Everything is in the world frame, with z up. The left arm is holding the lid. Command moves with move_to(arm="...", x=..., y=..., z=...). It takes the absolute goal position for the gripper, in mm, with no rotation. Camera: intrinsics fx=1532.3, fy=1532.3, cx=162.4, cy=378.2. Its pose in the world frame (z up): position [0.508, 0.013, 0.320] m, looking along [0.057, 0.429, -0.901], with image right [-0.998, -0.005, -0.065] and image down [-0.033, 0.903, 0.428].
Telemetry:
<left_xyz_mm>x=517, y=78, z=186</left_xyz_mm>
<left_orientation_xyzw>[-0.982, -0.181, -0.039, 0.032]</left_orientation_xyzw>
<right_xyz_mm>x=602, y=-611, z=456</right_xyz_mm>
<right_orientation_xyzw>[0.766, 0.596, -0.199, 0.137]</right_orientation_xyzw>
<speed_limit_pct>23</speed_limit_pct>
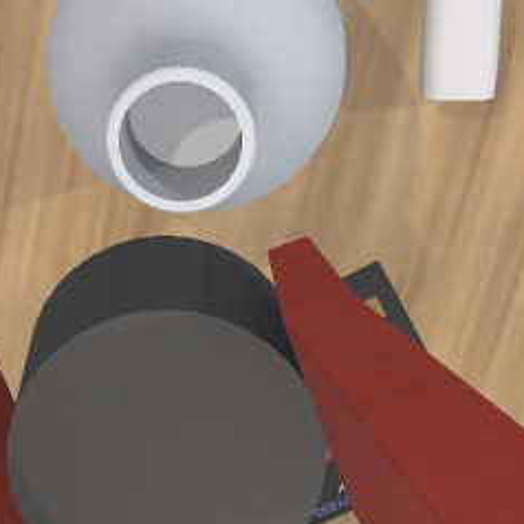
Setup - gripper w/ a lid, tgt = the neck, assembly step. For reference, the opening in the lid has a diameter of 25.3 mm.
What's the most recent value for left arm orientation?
[-0.982, -0.181, -0.039, 0.032]
